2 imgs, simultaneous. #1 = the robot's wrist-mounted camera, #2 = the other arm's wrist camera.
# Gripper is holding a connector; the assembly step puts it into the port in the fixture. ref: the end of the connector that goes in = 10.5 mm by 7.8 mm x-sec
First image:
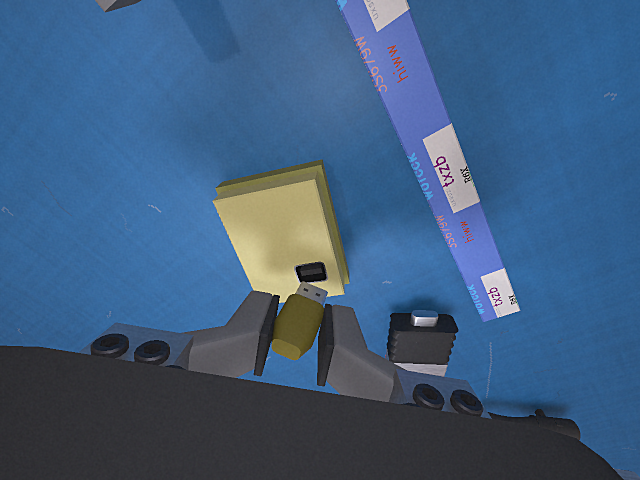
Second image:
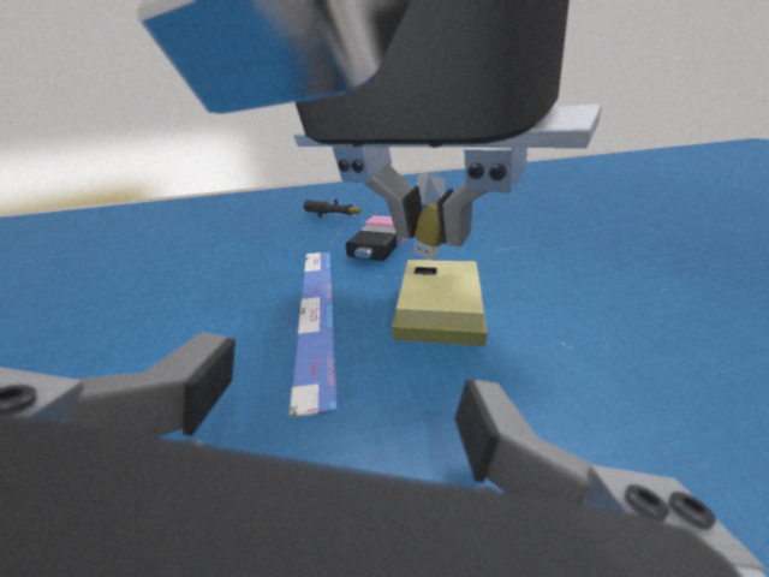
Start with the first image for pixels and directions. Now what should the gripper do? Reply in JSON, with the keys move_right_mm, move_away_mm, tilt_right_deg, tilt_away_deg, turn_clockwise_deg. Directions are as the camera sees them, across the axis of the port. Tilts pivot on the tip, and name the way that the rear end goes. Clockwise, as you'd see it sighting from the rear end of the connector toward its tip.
{"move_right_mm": -1.8, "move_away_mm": -2.9, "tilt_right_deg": 12, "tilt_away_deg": -2, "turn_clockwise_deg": -28}
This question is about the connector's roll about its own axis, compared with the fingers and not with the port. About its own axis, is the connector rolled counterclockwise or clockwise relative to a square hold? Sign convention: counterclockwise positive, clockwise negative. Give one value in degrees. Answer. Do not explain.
-3
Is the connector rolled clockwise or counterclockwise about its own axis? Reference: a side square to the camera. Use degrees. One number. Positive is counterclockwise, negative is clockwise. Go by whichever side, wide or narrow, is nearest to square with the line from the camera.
6
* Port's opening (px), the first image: (311, 273)
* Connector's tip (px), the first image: (312, 292)
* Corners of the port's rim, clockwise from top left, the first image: (294, 266), (322, 262), (327, 279), (300, 283)
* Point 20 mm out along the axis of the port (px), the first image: (304, 310)
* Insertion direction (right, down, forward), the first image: [0.08, -0.51, 0.86]
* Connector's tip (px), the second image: (425, 254)
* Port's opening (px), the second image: (425, 270)
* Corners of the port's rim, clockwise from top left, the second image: (415, 266), (436, 267), (436, 274), (414, 274)
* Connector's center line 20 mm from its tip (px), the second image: (434, 218)
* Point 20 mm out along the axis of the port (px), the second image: (426, 234)
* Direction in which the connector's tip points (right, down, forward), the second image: [-0.15, 0.82, 0.55]
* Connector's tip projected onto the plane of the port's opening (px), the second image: (424, 267)
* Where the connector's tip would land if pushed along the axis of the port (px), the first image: (314, 279)
